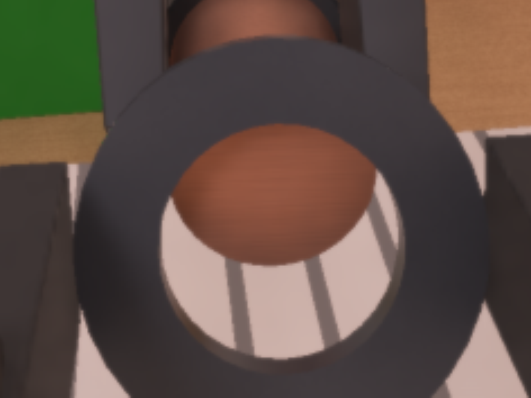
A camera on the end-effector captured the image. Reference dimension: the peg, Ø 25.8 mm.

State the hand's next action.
Tilt the held washer's tail end 15 degrees further from the camera, pivoting on its leading end. Move the held washer 5.1 mm nearer to the camera. Then guide it straight on.
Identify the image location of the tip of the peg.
(272, 171)
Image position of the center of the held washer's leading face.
(279, 236)
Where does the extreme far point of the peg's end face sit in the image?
(288, 264)
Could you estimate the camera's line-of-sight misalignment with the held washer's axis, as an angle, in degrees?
16 degrees
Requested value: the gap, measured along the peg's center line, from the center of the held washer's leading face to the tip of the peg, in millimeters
6.4 mm
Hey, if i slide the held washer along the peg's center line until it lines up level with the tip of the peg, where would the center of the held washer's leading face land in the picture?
(275, 209)
